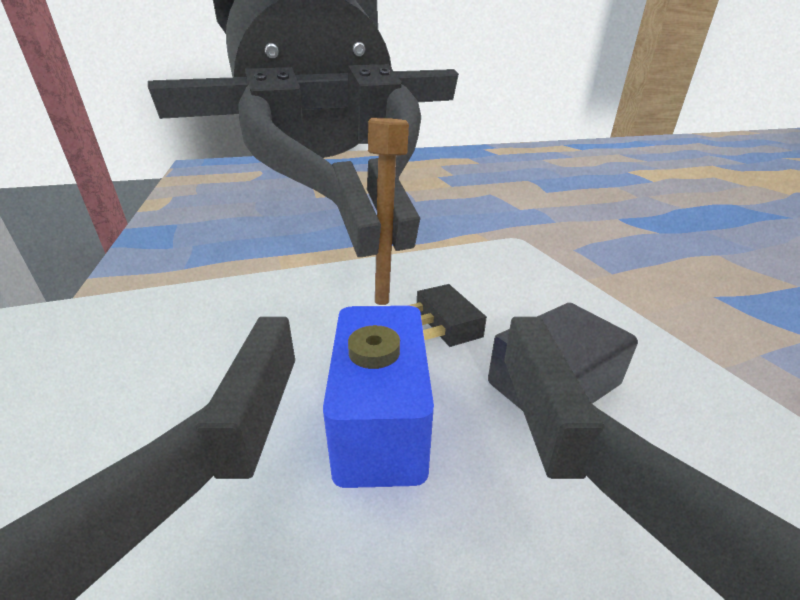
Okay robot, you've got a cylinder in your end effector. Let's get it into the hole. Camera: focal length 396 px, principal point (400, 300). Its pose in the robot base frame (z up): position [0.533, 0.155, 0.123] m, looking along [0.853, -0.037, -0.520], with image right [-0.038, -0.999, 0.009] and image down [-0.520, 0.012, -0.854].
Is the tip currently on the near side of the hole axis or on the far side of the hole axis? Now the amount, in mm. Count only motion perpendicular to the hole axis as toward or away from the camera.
2.3 mm to the near side
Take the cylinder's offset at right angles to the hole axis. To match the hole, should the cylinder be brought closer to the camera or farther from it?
Farther
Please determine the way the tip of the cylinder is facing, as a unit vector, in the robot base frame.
[-0.03, 0.05, -1.00]
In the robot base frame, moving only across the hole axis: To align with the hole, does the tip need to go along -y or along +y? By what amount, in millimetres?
3.0 mm +y
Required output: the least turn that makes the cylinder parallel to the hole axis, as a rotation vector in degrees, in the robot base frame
[-3, -2, 0]
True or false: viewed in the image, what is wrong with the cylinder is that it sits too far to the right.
True
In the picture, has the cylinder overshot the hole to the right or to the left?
It has overshot to the right.
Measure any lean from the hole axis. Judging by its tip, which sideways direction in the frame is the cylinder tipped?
Left
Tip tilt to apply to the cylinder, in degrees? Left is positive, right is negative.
-3°
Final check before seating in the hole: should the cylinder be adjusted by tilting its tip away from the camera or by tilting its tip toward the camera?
It should be adjusted by tilting its tip 2° away from the camera.
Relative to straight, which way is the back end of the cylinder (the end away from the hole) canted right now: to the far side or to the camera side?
Far side
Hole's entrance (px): (374, 340)
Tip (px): (381, 301)
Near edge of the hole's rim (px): (374, 345)
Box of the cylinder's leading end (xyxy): [374, 297, 389, 305]
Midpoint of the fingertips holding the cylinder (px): (388, 238)
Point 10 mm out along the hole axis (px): (373, 316)
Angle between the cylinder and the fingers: 68 degrees
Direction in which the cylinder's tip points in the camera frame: [-0.05, 0.87, 0.49]
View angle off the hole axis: 53 degrees
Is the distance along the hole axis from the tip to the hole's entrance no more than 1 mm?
No
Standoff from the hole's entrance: 17.3 mm
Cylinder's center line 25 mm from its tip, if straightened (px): (380, 228)
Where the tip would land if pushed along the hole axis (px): (382, 343)
